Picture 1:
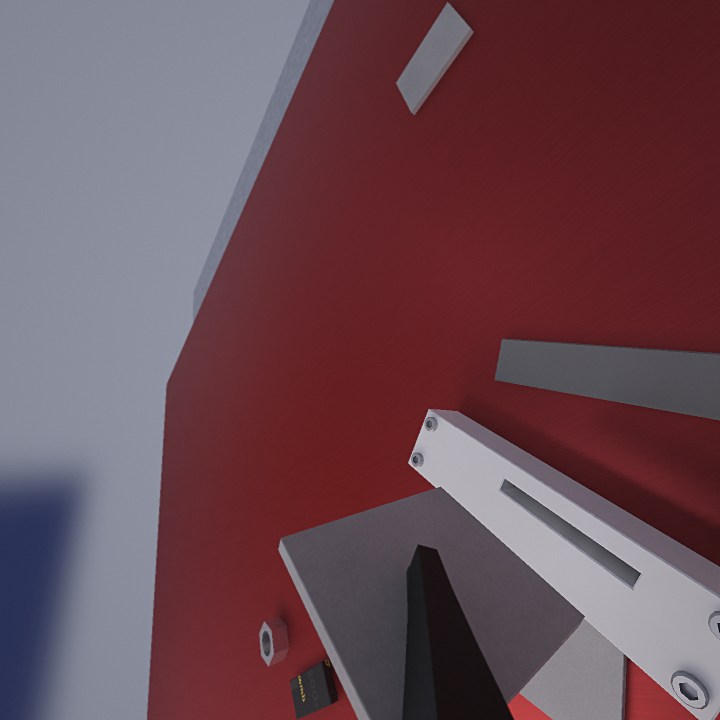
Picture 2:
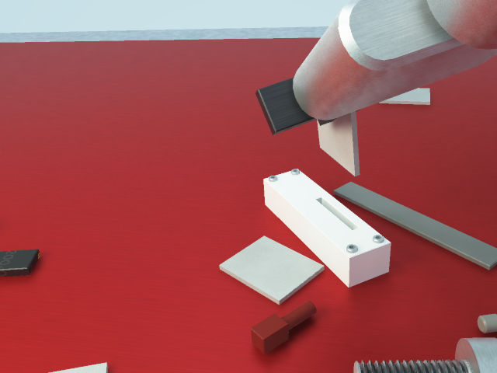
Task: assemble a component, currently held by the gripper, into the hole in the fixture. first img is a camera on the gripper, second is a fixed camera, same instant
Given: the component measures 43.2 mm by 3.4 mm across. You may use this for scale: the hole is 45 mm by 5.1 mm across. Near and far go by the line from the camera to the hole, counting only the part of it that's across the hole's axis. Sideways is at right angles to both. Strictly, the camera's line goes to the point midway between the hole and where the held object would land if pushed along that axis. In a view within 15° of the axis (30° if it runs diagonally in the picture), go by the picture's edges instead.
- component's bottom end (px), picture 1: (498, 544)
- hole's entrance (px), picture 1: (558, 525)
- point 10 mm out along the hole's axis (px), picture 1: (545, 529)
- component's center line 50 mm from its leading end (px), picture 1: (342, 632)
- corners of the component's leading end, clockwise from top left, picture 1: (441, 486), (585, 615), (578, 626), (437, 495)
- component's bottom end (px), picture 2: (338, 160)
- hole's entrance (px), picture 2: (336, 212)
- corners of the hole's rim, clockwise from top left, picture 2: (315, 198), (321, 196), (359, 227), (352, 229)
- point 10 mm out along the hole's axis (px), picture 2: (336, 199)
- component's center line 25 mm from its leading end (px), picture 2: (336, 126)
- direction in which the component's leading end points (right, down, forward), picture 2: [0.17, 0.81, 0.56]
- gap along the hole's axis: 39.0 mm
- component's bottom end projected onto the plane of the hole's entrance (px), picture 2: (338, 212)
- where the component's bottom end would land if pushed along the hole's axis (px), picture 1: (561, 523)

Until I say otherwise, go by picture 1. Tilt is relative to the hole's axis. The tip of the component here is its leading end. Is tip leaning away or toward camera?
toward

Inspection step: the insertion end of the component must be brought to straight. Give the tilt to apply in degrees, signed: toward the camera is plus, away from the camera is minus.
-5°

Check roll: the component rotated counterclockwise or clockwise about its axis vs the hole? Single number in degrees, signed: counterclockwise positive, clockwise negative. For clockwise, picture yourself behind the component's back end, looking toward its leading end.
-3

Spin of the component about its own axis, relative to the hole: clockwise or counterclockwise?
clockwise

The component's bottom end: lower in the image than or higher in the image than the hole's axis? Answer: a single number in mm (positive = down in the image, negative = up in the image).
-0.3

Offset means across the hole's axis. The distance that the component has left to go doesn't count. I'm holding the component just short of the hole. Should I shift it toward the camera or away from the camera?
I should shift it away from the camera.

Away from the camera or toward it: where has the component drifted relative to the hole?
Toward it

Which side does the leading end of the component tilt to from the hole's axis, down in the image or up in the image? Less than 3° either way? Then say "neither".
up

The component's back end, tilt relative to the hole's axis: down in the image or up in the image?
down
